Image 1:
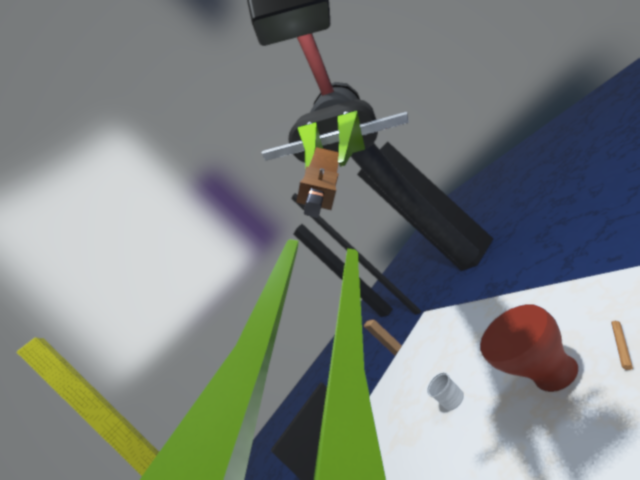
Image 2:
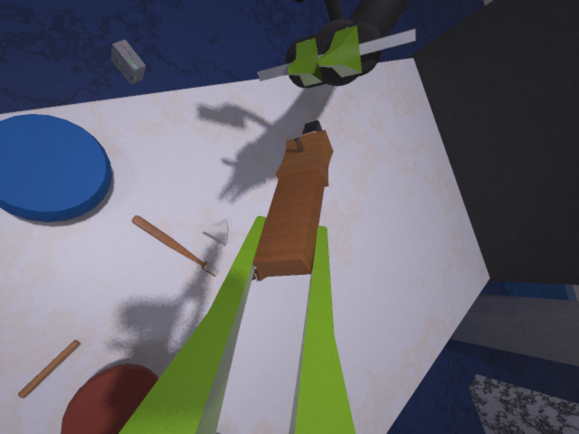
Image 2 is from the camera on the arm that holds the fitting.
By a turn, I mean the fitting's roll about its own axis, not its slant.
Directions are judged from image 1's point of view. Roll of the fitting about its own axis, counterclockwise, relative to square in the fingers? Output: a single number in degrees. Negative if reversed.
-27

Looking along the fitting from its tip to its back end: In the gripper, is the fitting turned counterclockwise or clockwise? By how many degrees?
27° clockwise

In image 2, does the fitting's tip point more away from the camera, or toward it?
Away

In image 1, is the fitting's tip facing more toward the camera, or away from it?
Toward

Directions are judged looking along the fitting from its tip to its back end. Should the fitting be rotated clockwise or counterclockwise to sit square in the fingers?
Counterclockwise
